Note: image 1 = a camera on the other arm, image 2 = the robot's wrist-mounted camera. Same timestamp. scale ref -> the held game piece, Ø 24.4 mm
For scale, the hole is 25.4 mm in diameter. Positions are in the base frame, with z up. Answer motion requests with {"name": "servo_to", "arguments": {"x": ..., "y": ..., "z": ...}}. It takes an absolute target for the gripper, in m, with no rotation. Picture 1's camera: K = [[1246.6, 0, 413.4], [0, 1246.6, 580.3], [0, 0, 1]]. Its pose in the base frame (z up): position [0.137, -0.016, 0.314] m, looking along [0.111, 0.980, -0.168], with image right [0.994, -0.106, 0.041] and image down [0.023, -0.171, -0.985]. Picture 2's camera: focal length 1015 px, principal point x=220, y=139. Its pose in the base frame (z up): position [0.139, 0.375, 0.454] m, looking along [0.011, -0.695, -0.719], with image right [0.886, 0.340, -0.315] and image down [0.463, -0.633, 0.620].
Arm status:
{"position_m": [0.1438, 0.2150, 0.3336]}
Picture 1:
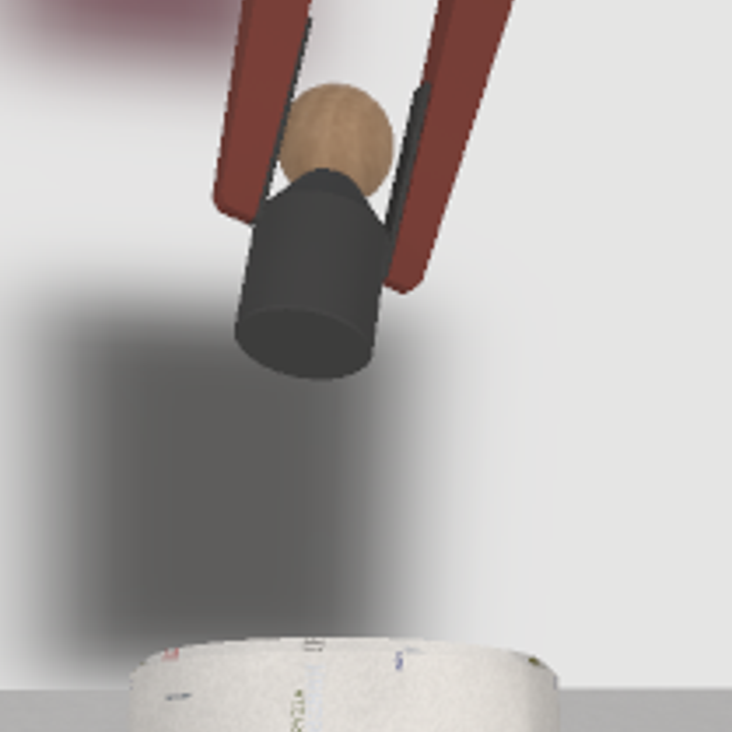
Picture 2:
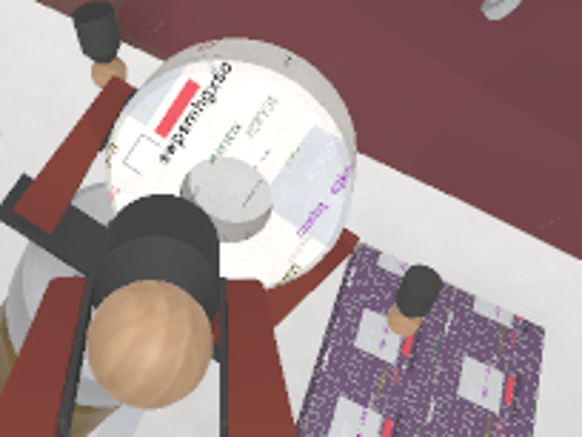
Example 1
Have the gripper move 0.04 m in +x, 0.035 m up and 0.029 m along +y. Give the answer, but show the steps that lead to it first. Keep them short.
Now at [0.1438, 0.2150, 0.3336]
Move by [0.0400, 0.0290, 0.0350]
x: 0.1438 + 0.0400 = 0.1838
y: 0.2150 + 0.0290 = 0.2440
z: 0.3336 + 0.0350 = 0.3686
So: {"name": "servo_to", "arguments": {"x": 0.1838, "y": 0.2440, "z": 0.3686}}
